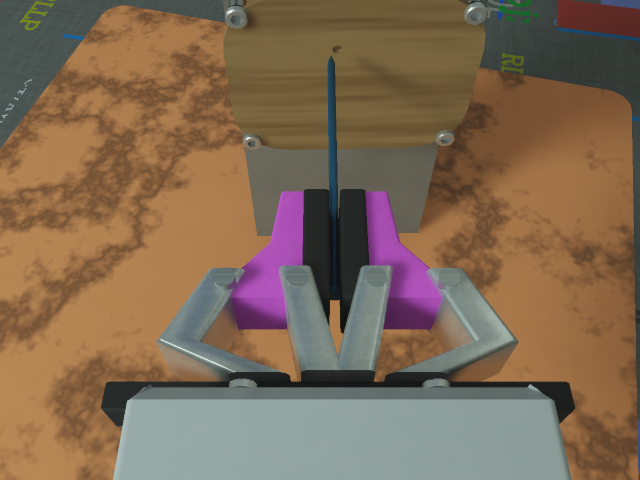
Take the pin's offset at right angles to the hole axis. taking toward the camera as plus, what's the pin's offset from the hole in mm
+2.2 mm
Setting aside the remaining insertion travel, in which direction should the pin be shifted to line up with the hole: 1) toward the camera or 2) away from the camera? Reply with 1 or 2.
2
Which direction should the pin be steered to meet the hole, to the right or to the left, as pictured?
It should be steered to the right.
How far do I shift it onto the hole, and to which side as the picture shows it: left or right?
2.1 mm to the right
